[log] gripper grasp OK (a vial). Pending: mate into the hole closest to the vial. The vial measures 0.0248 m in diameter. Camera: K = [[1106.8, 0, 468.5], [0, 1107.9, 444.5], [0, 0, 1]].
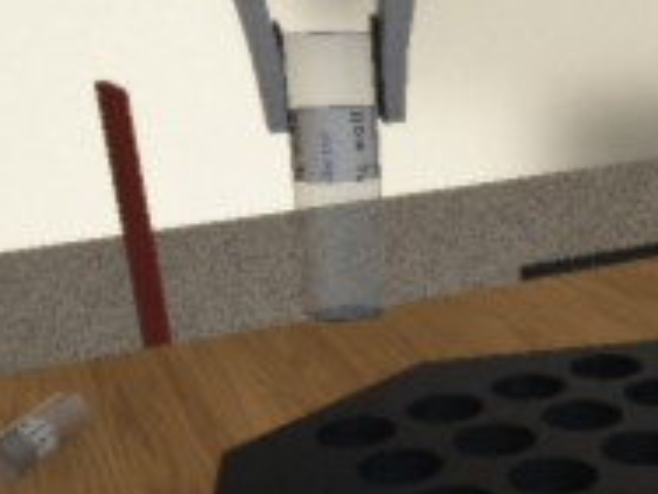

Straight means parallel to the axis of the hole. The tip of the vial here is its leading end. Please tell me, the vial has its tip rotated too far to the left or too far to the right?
Too far to the left.

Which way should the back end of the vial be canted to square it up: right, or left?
It should be canted left.

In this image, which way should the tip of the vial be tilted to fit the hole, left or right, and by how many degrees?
Right, 2 degrees

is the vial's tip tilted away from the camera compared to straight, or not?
no

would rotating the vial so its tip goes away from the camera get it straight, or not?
yes
